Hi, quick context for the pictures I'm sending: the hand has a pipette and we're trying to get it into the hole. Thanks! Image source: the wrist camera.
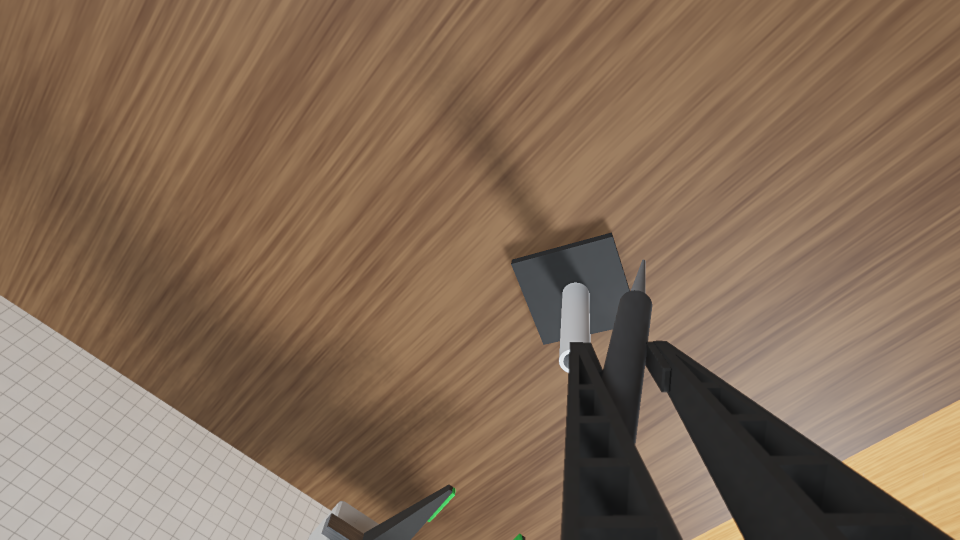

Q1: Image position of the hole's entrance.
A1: (574, 361)

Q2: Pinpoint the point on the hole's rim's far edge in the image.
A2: (575, 370)

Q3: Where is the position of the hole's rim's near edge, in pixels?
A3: (574, 352)

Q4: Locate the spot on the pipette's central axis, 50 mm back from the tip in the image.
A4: (632, 323)

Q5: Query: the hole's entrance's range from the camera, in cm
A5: 24.3 cm

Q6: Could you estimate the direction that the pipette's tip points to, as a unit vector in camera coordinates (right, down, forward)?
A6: [0.30, -0.36, 0.88]

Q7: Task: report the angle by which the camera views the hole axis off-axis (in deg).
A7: 38 degrees

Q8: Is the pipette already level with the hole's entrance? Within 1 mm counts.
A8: yes

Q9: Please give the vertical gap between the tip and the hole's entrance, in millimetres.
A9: 0.3 mm

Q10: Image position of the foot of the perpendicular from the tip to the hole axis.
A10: (574, 362)

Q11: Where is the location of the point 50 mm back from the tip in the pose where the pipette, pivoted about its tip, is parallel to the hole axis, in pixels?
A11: (659, 345)

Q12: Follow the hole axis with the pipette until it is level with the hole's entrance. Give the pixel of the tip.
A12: (643, 260)

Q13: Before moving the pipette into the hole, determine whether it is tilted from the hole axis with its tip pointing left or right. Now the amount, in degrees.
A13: right, 8 degrees

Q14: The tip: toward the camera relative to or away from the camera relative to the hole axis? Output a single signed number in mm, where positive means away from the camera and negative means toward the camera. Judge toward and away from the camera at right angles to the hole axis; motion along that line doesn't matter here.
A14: -43.0

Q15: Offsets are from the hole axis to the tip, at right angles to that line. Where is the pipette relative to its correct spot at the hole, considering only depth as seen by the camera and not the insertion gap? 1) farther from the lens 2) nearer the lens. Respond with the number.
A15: 2

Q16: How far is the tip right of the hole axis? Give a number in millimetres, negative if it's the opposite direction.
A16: 27.5

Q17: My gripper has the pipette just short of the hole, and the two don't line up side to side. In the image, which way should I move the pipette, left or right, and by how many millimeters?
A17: Left, 27.5 mm

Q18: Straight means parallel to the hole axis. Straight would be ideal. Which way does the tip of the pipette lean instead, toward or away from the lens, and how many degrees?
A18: Away from the lens, 8°

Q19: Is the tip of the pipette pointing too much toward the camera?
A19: No

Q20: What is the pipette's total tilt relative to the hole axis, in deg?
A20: 12 degrees
